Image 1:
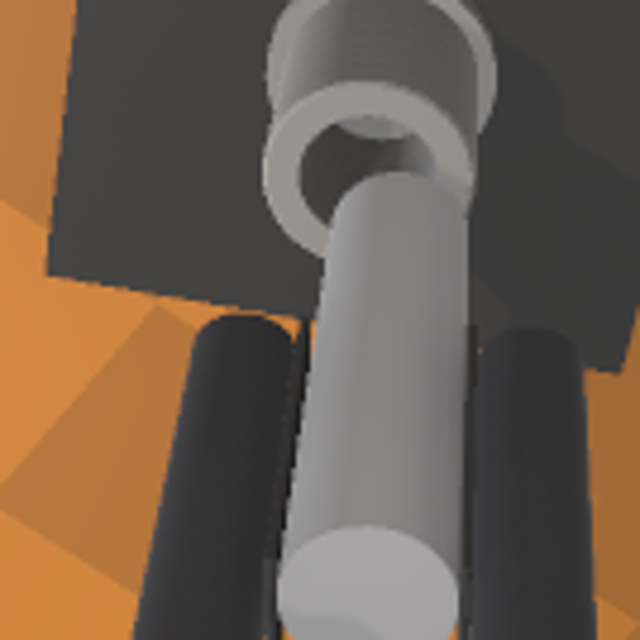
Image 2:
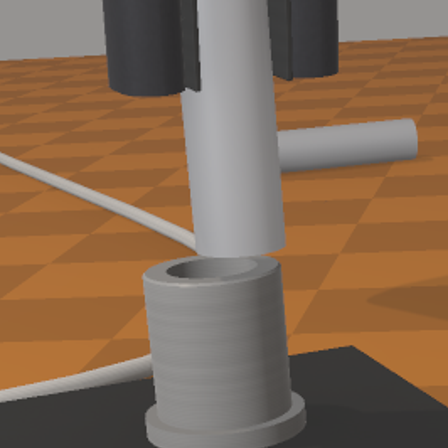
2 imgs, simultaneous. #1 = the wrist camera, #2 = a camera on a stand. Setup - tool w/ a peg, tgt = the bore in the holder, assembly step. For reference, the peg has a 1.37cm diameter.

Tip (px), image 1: (400, 233)
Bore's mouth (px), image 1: (368, 178)
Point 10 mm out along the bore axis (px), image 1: (362, 229)
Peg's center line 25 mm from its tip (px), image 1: (387, 377)
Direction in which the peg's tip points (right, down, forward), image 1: [0.05, -0.40, 0.92]
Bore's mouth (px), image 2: (211, 267)
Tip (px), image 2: (241, 247)
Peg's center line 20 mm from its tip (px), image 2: (229, 114)
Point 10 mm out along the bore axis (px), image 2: (205, 203)
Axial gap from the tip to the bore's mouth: 3.2 mm
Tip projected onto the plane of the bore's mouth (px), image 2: (242, 268)
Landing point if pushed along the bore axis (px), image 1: (401, 216)
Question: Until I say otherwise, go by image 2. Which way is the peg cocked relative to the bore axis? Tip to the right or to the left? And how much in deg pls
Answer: 0°
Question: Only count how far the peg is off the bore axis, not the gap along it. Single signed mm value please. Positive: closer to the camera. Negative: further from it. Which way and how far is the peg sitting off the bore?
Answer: 2.5
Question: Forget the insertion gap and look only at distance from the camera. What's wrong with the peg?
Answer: Too close to the camera.
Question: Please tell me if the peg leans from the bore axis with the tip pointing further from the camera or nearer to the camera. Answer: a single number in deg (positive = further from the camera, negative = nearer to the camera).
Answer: 0
